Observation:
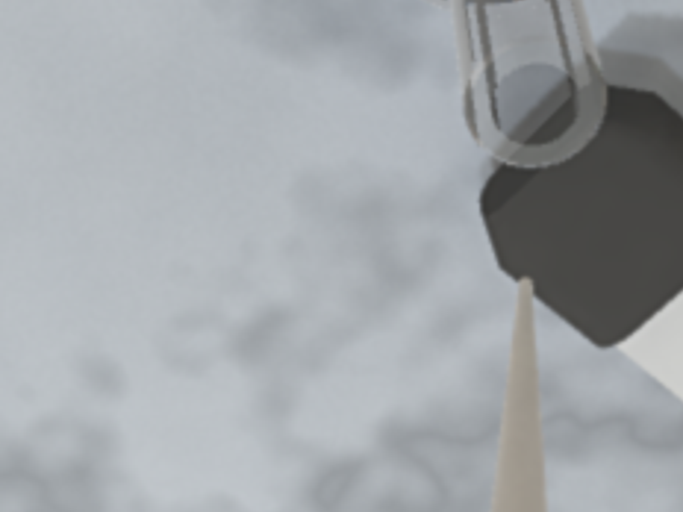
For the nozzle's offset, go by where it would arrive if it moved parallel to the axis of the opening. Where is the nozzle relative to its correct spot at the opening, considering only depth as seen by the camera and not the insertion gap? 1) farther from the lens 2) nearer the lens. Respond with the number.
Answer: 1
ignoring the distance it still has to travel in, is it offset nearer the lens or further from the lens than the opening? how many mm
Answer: further from the lens, 15 mm
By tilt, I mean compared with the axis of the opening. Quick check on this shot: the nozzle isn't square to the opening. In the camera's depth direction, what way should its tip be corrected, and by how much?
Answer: Away from the camera, 4°
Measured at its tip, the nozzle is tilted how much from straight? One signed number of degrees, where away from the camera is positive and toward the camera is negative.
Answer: -4°
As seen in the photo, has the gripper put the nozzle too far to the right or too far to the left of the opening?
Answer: It has put it too far to the left.
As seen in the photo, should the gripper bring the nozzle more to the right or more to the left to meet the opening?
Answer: It should bring it more to the right.
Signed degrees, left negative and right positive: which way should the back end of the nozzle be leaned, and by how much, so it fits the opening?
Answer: +6°
